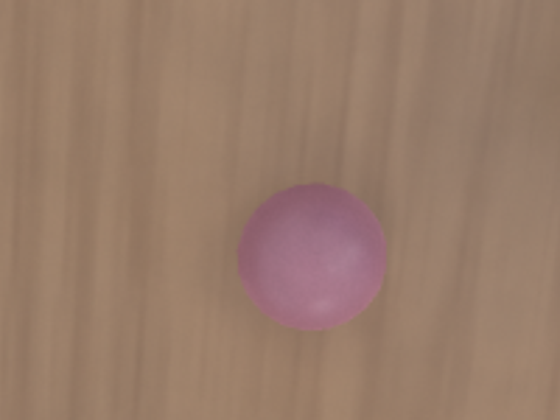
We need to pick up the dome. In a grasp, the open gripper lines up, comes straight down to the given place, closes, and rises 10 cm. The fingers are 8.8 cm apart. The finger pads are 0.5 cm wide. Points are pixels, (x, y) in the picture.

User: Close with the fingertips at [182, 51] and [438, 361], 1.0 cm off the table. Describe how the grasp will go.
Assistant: It slips out of the fingers as they lift.
